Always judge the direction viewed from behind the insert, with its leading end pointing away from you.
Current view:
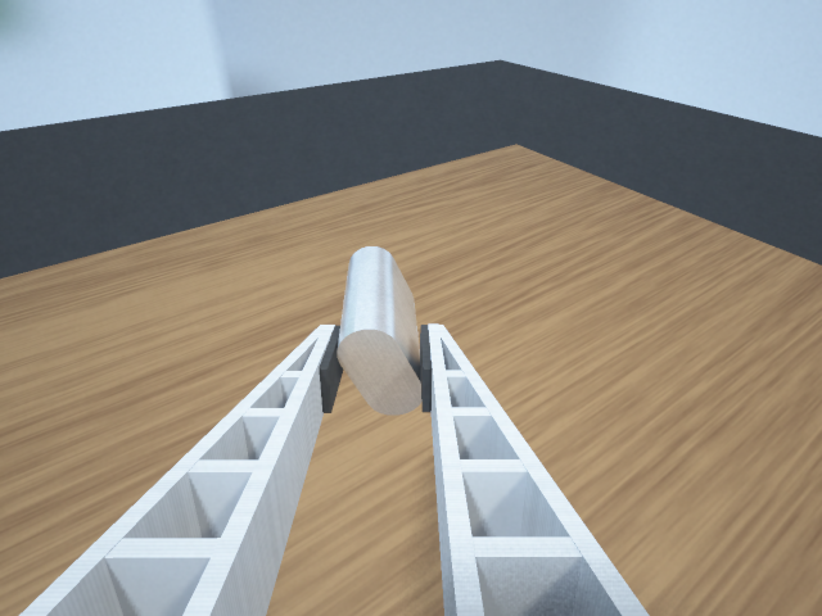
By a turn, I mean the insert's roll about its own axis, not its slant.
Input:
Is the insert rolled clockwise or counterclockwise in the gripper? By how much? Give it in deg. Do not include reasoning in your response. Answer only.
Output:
counterclockwise, 24°
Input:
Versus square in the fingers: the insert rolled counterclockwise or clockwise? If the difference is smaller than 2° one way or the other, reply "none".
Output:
counterclockwise
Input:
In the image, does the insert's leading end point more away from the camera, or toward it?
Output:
away
